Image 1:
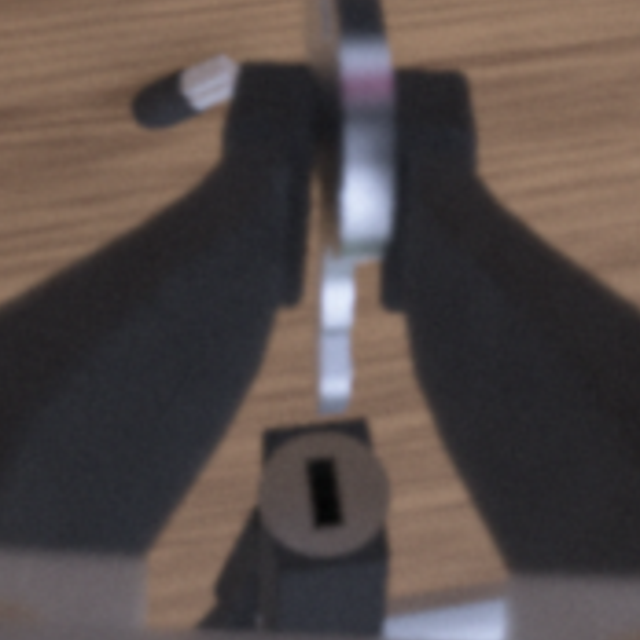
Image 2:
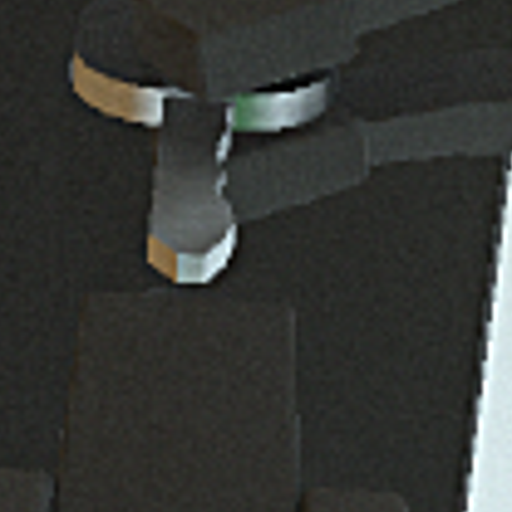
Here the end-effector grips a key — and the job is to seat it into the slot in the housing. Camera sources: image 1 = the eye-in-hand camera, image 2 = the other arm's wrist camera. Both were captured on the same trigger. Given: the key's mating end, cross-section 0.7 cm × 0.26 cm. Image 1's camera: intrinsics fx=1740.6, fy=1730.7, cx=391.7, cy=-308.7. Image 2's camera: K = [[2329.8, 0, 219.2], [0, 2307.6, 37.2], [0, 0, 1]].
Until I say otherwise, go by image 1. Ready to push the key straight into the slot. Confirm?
Yes. It's lined up and straight, so slide it straight in.
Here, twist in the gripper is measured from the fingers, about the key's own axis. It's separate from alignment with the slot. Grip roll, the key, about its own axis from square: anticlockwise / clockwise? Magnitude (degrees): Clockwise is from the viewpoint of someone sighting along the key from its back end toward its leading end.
10° anticlockwise
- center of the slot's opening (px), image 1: (324, 492)
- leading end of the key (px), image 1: (329, 403)
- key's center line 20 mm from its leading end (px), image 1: (336, 261)
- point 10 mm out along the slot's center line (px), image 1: (327, 429)
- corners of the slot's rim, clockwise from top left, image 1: (304, 459), (334, 456), (345, 526), (313, 530)
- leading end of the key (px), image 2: (190, 269)
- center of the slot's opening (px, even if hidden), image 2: (185, 361)
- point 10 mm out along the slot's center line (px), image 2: (189, 293)
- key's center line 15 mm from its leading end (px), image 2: (197, 182)
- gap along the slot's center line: 13.9 mm
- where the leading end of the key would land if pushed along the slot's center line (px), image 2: (184, 362)
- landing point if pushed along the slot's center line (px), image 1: (324, 492)
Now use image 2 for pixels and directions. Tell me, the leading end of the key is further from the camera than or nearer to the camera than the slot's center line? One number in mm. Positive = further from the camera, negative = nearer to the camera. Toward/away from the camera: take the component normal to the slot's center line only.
0.1
